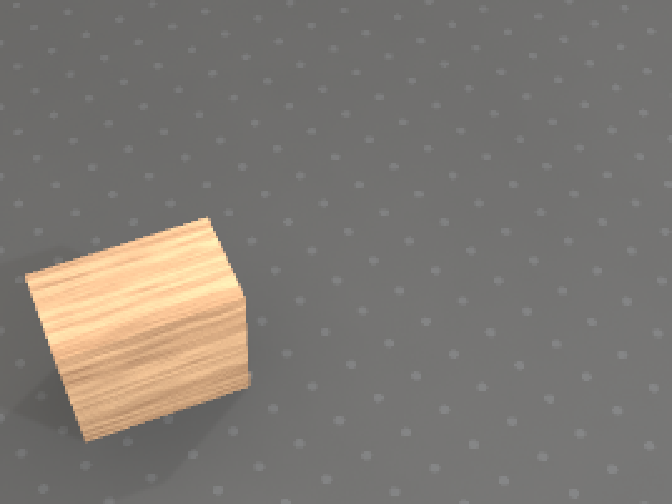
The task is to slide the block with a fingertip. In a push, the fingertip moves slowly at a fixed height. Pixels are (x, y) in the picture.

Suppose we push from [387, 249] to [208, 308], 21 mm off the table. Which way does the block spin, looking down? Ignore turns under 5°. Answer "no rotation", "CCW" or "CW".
no rotation
